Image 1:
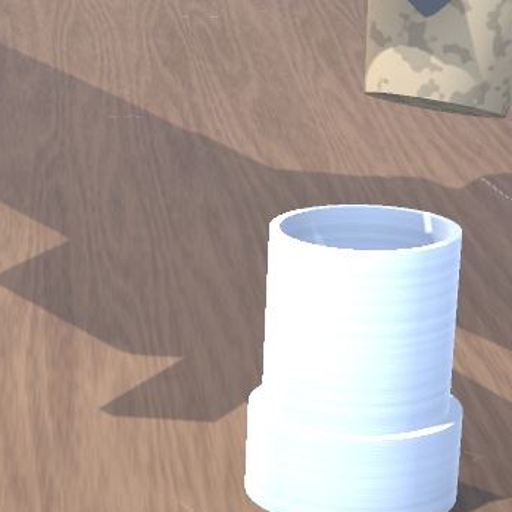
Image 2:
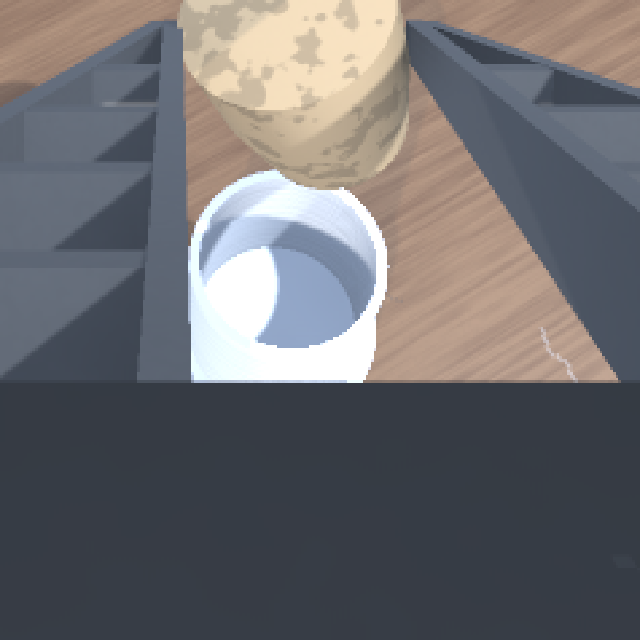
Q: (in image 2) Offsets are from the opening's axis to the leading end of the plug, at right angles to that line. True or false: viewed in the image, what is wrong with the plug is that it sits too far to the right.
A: True

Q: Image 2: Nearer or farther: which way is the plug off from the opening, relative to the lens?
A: Farther

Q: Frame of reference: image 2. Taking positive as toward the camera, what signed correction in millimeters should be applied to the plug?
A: +11.9 mm

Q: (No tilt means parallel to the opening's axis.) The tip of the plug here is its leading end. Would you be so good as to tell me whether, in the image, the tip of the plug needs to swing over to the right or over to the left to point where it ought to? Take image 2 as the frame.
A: It needs to swing 18° over to the left.

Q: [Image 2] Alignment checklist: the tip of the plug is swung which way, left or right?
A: right
